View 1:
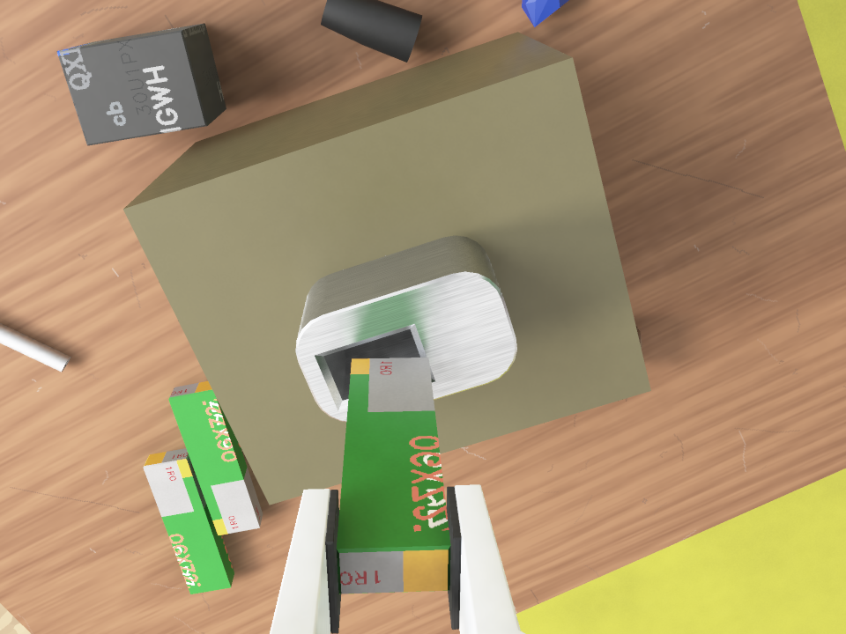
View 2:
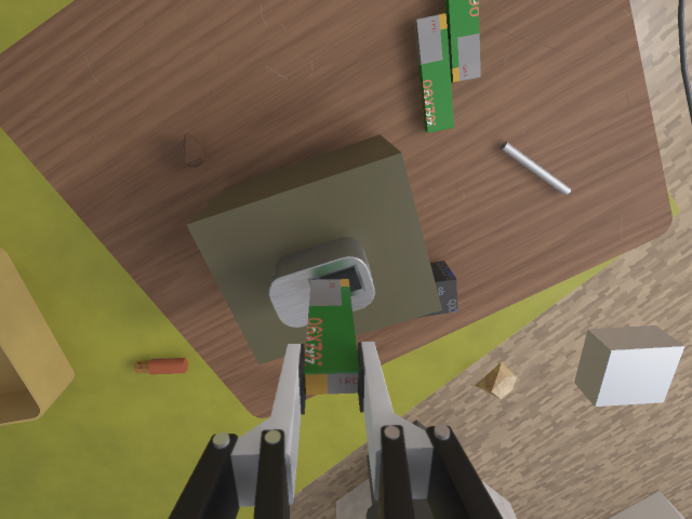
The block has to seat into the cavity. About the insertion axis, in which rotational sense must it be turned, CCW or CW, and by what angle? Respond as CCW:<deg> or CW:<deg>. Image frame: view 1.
CCW:18

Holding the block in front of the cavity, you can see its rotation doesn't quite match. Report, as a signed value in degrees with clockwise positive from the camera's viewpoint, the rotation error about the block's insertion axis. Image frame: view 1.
+18 degrees

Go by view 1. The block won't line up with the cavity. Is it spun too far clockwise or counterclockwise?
It's spun 18° too far clockwise.

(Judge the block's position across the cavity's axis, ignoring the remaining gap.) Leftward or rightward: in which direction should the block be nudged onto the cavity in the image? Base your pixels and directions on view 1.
Leftward

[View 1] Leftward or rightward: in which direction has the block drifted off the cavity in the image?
Rightward

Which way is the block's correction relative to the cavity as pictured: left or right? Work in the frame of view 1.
Left
